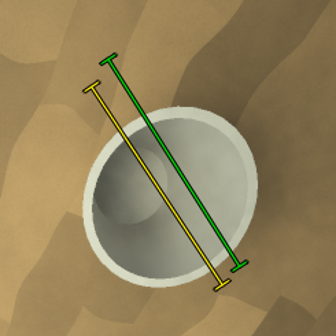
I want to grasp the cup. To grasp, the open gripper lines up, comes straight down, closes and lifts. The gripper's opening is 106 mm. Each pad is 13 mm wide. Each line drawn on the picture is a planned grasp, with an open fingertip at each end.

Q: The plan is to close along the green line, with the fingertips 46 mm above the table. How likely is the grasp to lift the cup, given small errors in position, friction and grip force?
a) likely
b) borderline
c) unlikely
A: a
